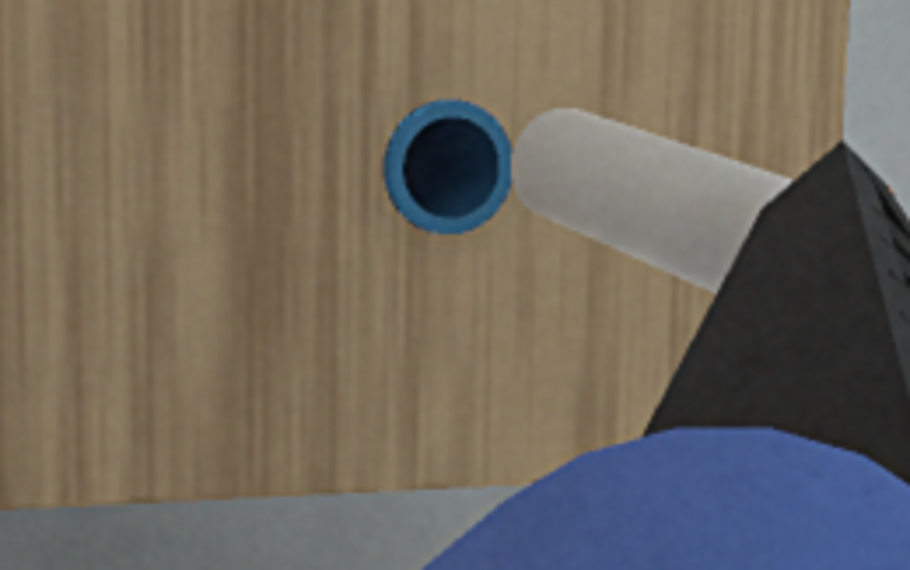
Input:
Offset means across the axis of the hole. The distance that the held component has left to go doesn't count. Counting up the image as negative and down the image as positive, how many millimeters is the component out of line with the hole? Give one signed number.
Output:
-3.0 mm
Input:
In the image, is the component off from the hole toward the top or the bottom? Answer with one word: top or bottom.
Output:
top
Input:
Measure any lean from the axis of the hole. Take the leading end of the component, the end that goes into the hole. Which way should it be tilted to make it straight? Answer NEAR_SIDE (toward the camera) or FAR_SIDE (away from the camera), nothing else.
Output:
FAR_SIDE
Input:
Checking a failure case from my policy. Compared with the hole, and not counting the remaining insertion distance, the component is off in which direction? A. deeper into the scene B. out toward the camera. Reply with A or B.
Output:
A
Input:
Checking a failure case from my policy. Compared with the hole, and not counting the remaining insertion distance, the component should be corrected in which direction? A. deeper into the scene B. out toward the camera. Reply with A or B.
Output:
B
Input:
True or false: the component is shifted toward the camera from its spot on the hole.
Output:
False
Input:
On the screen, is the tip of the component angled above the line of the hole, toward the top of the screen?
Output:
Yes
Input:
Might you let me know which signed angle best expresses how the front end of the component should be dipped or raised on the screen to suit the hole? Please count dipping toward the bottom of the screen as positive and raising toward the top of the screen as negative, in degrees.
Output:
+4.0°
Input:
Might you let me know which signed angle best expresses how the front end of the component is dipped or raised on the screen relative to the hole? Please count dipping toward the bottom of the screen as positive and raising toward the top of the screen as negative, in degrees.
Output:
-4.0°
